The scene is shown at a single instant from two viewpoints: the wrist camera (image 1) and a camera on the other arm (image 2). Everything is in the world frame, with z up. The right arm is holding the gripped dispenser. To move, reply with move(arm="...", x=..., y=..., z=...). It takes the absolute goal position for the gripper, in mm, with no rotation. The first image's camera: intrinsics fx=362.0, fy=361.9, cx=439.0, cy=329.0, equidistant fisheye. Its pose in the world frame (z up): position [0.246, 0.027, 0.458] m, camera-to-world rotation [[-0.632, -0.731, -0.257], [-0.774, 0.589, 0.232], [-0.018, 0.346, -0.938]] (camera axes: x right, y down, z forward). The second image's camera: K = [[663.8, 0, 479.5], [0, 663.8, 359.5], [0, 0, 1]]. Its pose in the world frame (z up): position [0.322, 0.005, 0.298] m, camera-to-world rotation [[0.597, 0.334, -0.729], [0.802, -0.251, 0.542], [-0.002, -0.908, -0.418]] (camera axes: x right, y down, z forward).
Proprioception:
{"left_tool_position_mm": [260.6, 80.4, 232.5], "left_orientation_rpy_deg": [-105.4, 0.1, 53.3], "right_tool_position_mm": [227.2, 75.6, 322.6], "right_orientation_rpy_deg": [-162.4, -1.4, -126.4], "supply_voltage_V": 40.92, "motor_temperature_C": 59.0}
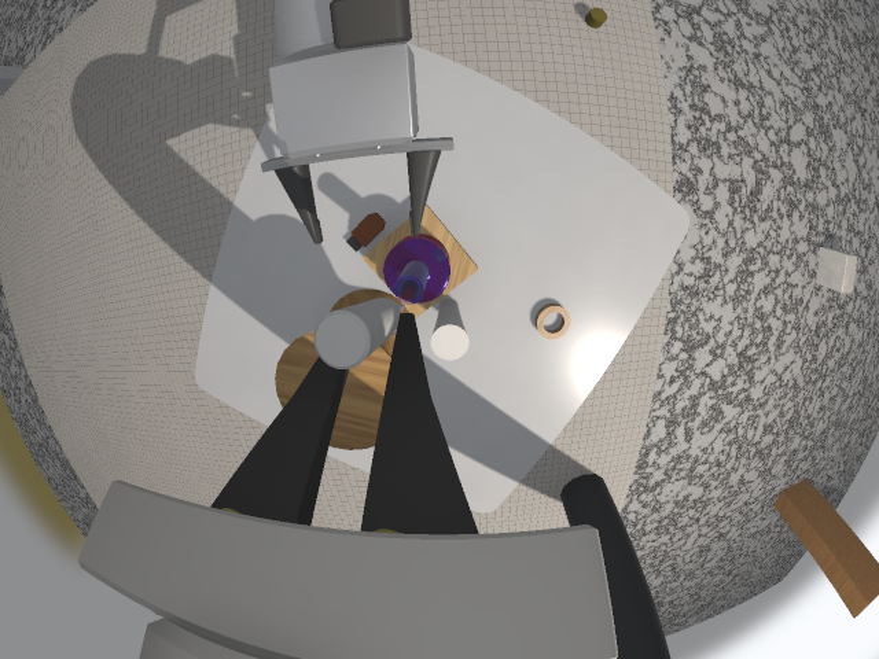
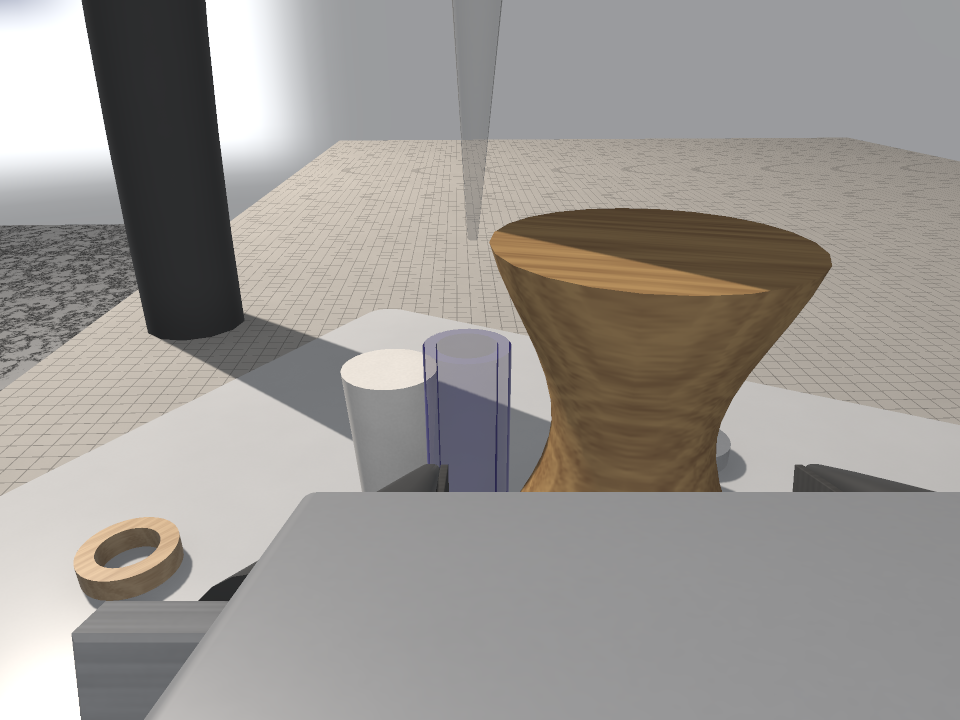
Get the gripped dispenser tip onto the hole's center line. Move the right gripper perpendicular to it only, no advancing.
move(arm="right", x=229.4, y=72.4, z=322.6)

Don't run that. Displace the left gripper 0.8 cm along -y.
move(arm="left", x=260.6, y=72.4, z=232.5)
